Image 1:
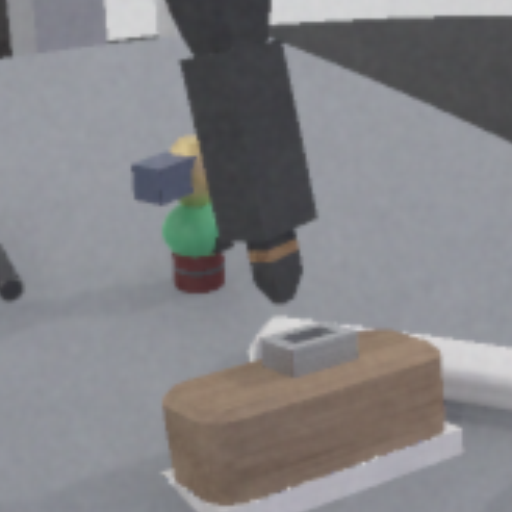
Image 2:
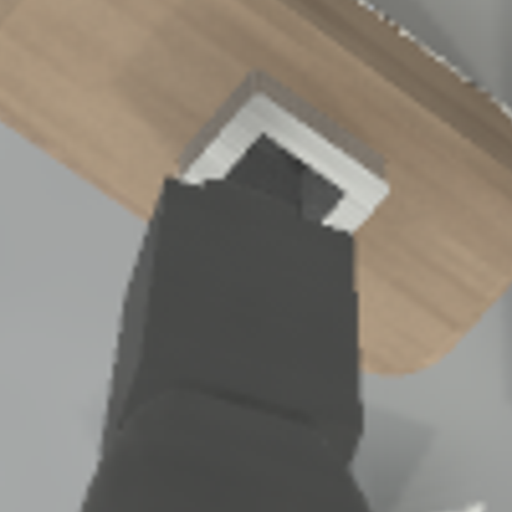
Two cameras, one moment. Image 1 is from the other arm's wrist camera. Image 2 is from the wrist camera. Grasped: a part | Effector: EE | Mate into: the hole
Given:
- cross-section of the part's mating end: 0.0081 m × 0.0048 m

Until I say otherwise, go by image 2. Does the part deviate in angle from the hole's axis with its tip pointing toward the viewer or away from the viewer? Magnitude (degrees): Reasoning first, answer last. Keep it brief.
If it were straight, the part would be seen about 26° from end-on
It's seen about 22° from end-on
Its back end leans 26 - 22 = 4° toward the viewer, so its tip points away from the viewer
Answer: away, 4°

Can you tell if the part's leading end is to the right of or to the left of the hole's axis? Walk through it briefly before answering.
Tip at [243, 198], hole at [283, 188]
Gap along the axis ≈ 7.2 mm
Pushed straight in, it lands at [242, 160]
Its miss has a component of 39.7 px to the left
Scale that way ≈ 11.94 px/mm
Offset = 39.7 / 11.94 = 3.3 mm
Answer: left

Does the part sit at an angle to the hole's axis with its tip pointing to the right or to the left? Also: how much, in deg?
right, 2°

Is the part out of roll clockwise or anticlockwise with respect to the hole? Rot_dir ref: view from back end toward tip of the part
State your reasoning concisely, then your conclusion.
Across its tip, its midline runs from [222, 192] to [263, 205]
Matched to the hole, that would run from [226, 186] to [260, 211]
So it's rolled about 20° anticlockwise
Answer: anticlockwise

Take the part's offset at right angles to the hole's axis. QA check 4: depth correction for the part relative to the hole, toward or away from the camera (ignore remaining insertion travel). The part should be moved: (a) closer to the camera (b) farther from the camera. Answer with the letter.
b

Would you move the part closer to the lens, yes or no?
No
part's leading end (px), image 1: [283, 301]
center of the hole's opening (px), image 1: [307, 334]
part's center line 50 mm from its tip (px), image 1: [225, 24]
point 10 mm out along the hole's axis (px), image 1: [301, 281]
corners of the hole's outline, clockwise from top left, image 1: [277, 337], [319, 326], [337, 331], [295, 343]
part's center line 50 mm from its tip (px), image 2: [225, 499]
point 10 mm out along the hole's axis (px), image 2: [286, 242]
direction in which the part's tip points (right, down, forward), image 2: [0.00, -0.27, 0.96]
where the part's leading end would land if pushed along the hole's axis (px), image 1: [288, 340]

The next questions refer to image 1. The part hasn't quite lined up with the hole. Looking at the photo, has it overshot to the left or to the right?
It has overshot to the left.

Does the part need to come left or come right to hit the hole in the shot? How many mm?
Right, 3.6 mm
